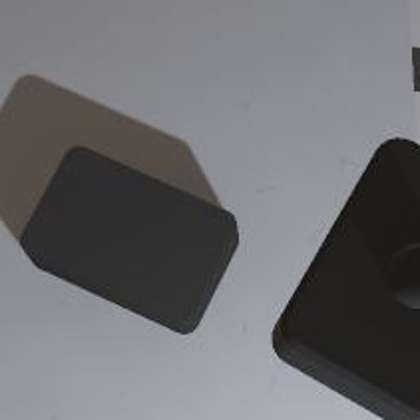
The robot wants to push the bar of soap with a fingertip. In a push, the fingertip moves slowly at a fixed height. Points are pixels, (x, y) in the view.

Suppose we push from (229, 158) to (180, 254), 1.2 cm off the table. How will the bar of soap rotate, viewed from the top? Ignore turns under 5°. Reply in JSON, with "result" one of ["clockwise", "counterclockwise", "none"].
{"result": "clockwise"}
